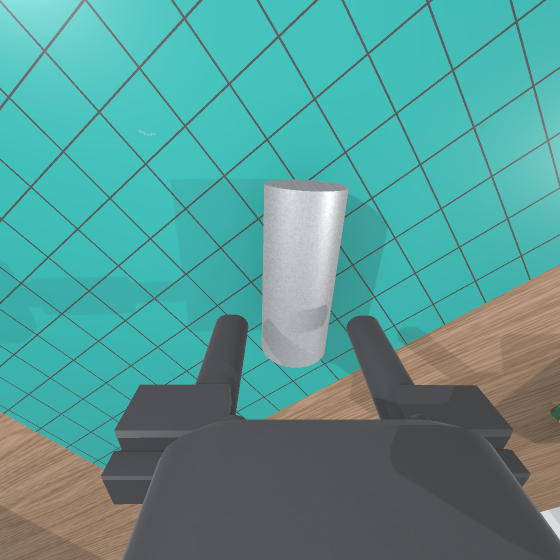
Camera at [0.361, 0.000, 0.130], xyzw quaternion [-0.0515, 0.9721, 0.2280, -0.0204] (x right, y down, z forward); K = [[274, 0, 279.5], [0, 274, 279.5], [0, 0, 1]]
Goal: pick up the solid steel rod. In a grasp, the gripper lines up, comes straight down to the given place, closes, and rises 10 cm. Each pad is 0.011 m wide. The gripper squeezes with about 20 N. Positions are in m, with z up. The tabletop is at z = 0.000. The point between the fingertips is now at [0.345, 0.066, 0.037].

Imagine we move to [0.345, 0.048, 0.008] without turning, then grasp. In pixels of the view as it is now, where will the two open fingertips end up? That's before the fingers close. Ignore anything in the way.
[255, 256] and [339, 257]

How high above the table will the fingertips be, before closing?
0.008 m

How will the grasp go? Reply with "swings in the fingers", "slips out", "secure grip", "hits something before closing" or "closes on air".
secure grip
